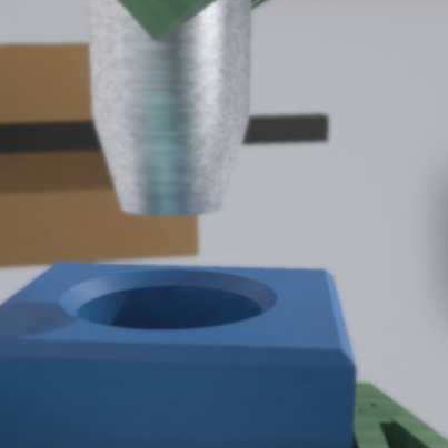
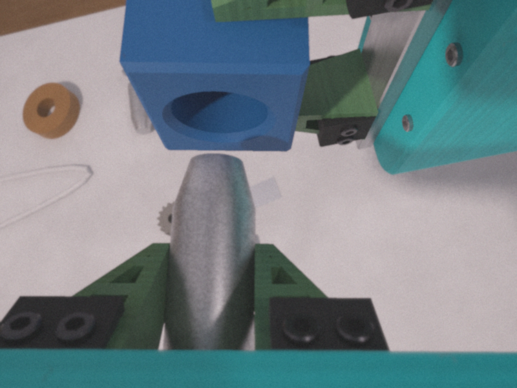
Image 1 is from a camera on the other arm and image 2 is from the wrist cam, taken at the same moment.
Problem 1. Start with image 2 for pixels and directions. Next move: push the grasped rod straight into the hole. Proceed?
Yes. It's lined up and straight, so push it straight in.

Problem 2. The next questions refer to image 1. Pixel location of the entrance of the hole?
(169, 295)

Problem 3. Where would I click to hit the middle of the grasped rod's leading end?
(172, 207)

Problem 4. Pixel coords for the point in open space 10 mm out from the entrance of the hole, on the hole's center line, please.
(169, 221)

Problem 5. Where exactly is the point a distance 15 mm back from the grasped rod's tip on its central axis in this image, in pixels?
(171, 88)

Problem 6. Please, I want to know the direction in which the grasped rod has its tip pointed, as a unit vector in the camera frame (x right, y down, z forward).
[-0.01, 0.97, 0.25]

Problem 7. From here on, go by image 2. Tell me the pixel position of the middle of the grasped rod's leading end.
(216, 163)

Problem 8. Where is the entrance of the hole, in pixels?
(219, 120)

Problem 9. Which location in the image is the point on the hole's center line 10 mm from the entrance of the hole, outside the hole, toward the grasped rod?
(218, 156)

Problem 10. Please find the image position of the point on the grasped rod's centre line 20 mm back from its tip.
(213, 243)

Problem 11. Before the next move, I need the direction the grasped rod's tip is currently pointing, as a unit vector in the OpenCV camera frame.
[0.01, -0.96, 0.28]

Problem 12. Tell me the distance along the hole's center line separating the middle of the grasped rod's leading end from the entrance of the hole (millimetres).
11.8

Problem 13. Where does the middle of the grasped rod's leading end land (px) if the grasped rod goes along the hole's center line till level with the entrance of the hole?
(218, 119)

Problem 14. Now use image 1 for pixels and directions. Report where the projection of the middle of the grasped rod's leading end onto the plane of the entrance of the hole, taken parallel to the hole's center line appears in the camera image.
(173, 295)
